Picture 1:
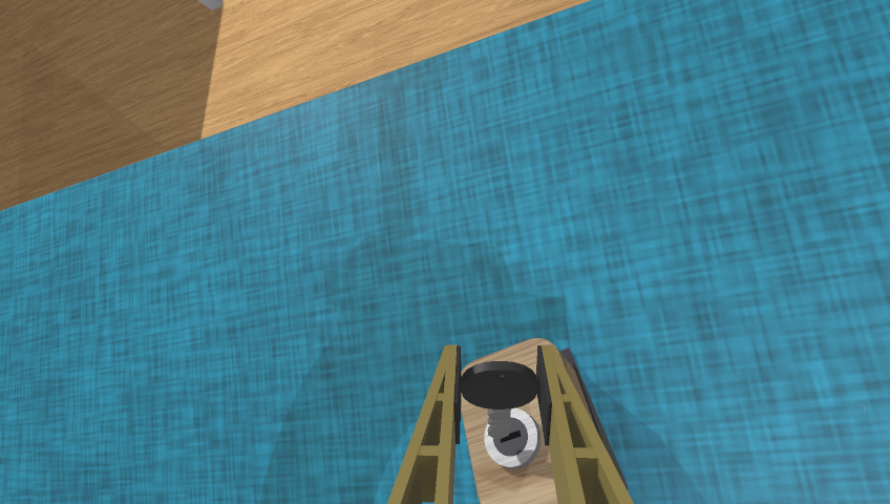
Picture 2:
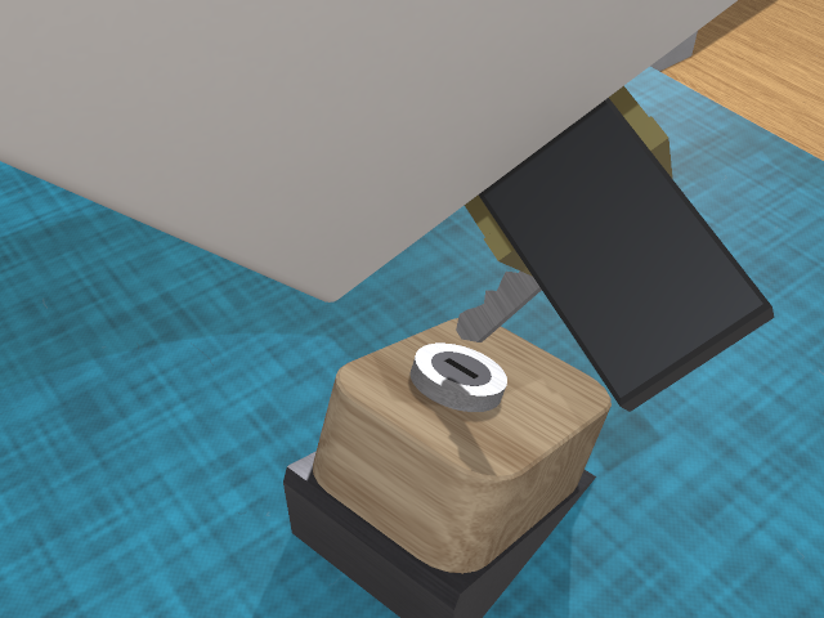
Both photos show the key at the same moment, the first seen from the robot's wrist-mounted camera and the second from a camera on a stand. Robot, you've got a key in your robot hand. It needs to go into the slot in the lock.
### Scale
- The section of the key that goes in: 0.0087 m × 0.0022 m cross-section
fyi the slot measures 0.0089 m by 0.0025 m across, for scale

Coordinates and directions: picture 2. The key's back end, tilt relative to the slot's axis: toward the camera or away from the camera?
toward
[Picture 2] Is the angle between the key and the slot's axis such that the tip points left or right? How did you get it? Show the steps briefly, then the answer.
Tip at [461, 334]
20 mm back along its center line: [521, 280]
If it were straight, that would be at [486, 257]
The difference has a component of 40.8 px right
At about 4.54 px/mm, that's 40.8 / 4.54 = 9.0 mm
Its back end leans asin(9.0 / 20) = 27° that way, so its tip points left
Answer: left
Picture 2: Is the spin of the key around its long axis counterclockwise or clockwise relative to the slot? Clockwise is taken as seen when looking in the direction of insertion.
clockwise
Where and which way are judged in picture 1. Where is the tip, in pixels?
[497, 435]
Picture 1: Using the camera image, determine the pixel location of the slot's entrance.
[510, 436]
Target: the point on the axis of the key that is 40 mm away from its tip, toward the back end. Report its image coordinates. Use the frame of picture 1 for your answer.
[499, 380]
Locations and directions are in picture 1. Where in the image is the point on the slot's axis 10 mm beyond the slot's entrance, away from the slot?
[500, 431]
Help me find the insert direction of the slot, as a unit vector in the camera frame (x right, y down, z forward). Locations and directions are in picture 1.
[0.46, 0.48, 0.74]
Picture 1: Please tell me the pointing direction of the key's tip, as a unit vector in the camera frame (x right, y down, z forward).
[0.06, 0.71, 0.70]
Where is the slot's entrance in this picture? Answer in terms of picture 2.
[461, 368]
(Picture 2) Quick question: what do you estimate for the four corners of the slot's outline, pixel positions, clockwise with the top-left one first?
[443, 360], [449, 358], [479, 376], [473, 379]
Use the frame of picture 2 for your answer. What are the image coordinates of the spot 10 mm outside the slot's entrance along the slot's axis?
[473, 331]
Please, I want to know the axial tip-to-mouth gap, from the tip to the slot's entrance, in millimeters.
8.2 mm
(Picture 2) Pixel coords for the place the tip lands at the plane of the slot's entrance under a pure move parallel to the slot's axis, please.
[451, 364]
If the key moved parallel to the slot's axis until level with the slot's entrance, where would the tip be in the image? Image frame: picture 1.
[505, 440]
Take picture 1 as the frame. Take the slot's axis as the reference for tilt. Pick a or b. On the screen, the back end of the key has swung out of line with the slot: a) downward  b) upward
b
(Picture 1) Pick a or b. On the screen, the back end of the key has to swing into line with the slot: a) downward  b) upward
a
